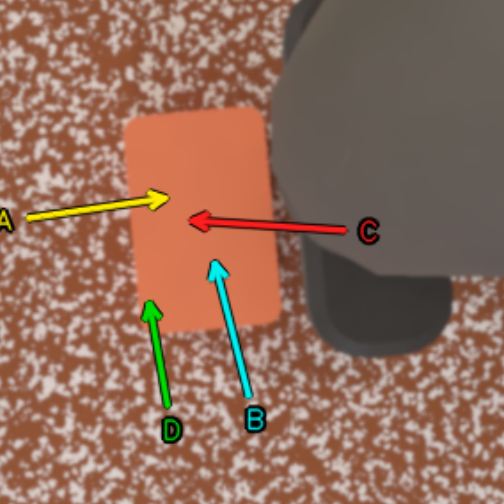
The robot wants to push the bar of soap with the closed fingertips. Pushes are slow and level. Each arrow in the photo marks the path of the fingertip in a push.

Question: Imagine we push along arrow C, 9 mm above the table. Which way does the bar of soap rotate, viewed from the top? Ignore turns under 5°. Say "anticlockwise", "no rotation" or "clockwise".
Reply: no rotation

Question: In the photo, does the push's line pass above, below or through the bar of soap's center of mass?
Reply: Through it

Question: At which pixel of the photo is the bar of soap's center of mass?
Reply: (203, 221)

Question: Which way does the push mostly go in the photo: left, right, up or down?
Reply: left

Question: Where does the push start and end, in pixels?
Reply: From (344, 230) to (192, 220)
